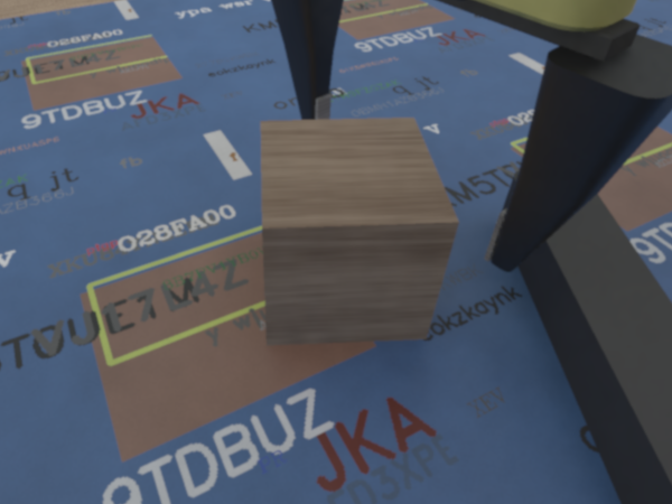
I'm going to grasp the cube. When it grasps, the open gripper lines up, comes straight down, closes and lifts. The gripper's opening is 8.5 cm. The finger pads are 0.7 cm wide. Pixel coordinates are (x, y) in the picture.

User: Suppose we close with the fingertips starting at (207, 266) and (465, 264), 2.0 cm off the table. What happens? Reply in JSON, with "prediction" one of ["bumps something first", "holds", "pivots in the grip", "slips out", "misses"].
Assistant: {"prediction": "holds"}
